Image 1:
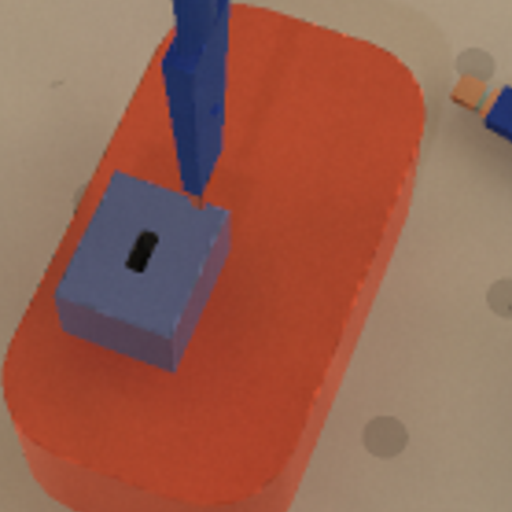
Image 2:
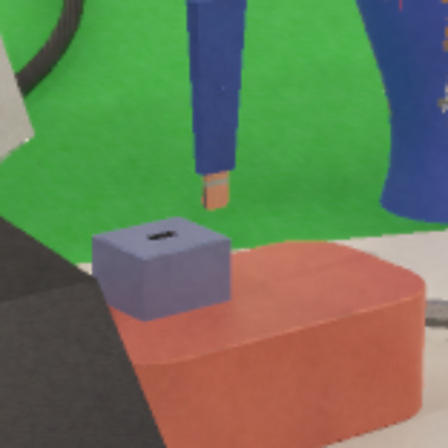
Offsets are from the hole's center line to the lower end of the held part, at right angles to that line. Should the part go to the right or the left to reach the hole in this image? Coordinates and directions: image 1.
The left
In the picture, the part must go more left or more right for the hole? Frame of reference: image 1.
More left
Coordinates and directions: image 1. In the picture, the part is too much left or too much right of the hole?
Too much right
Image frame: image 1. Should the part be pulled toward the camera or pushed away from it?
pulled
